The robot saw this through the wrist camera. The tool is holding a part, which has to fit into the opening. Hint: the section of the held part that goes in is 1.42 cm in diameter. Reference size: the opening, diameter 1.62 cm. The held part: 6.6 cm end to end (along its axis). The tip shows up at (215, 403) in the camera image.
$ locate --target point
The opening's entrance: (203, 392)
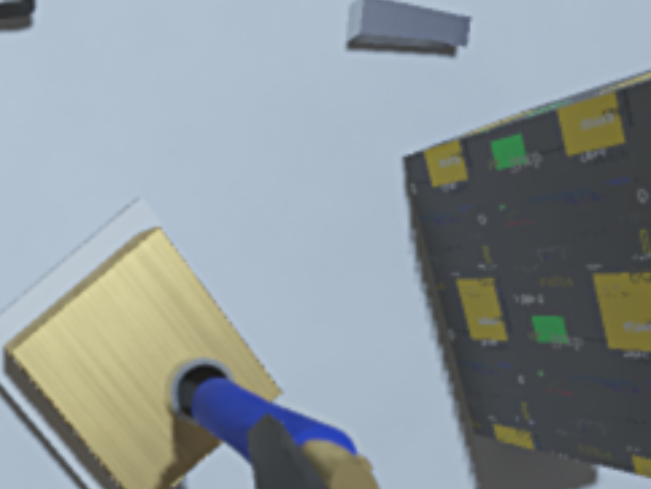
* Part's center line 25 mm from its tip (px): (257, 429)
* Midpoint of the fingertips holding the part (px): (303, 453)
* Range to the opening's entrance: 21.2 cm
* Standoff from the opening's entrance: 12 mm
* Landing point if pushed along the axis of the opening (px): (199, 397)
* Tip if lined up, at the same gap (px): (219, 397)
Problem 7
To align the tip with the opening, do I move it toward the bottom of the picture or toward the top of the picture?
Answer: Up
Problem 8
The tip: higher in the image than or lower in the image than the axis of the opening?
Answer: Lower
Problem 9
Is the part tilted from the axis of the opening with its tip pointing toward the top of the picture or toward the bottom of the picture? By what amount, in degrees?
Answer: 5 deg up
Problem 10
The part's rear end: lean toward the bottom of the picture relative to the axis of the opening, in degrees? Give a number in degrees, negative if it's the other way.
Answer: +5
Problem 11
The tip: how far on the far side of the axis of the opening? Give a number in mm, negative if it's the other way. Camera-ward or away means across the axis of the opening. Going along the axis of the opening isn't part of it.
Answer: -1
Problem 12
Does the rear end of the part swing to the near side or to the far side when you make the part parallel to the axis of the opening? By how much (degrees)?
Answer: 4 deg to the near side
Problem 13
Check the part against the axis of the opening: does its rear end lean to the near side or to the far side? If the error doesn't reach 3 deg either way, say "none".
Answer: Far side
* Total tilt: 7 deg
